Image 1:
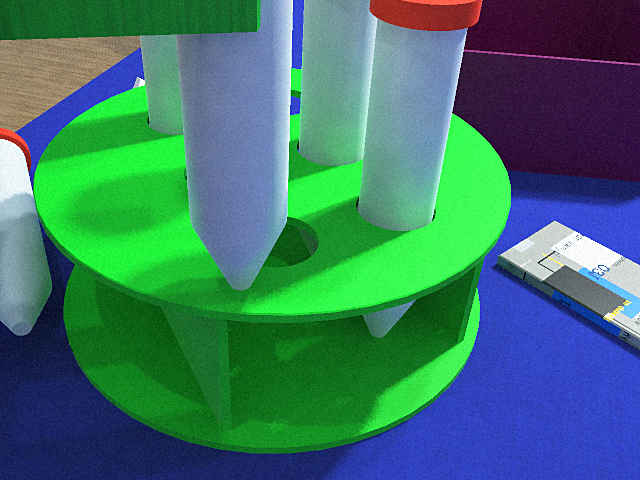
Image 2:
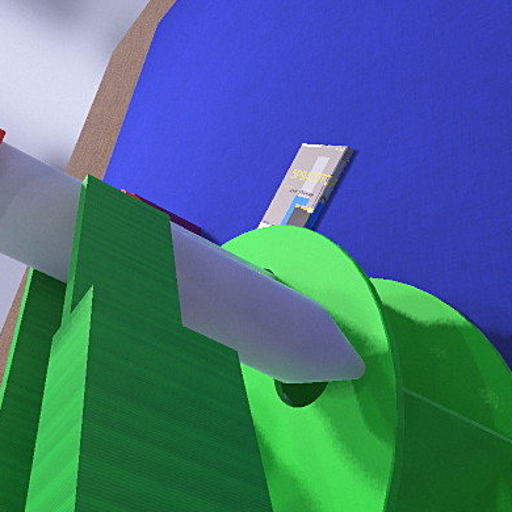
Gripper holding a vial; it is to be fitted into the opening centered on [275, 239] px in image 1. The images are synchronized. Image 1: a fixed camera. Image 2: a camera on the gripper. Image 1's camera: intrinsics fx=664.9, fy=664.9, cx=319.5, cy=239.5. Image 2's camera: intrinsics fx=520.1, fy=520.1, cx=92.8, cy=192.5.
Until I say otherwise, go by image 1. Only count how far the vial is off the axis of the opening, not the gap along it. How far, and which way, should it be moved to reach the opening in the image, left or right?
10.0 mm right
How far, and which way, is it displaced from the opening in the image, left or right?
10.0 mm left
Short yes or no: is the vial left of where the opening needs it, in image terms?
Yes
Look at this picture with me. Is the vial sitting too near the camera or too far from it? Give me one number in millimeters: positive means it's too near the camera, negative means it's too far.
+20.1 mm
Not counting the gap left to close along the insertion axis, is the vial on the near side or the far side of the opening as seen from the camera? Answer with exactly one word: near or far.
near
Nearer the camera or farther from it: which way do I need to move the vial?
Farther from it.
